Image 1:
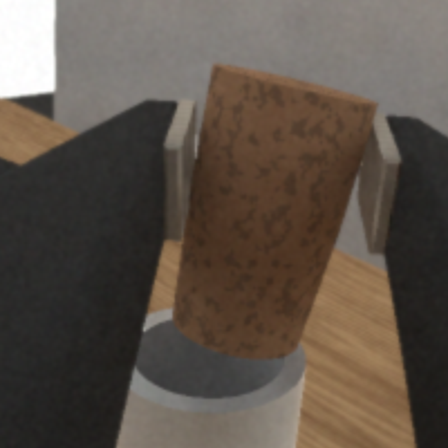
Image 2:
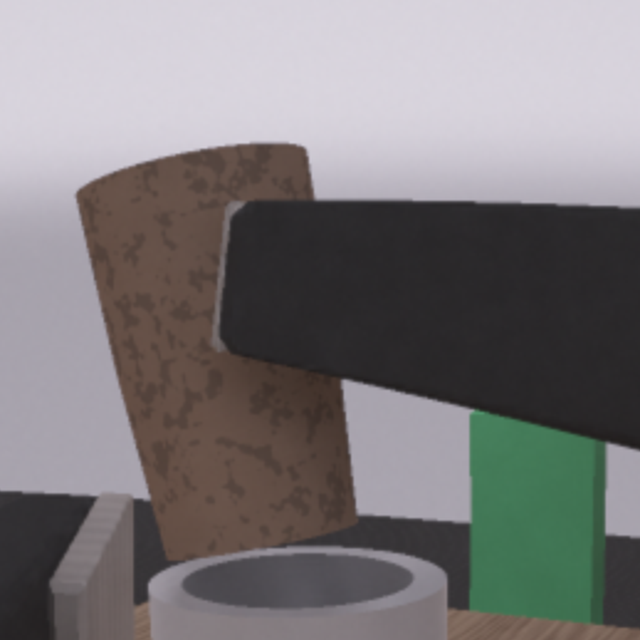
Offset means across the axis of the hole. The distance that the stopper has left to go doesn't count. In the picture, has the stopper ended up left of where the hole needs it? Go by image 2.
Yes
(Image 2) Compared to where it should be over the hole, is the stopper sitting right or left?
left
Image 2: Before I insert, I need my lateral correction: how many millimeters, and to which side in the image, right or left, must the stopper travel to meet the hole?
3.5 mm, right
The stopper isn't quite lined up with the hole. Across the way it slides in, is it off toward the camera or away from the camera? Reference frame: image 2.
away
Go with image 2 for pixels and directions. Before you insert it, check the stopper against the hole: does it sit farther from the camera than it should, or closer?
Farther
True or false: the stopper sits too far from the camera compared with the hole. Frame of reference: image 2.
True
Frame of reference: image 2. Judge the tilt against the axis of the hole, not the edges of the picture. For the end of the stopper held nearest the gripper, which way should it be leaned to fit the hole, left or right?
right
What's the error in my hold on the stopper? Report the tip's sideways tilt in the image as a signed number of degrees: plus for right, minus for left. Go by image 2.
9°
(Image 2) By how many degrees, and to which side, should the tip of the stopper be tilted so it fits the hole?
9° to the left
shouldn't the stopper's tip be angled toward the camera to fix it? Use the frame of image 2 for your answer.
no
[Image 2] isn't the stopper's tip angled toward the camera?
yes
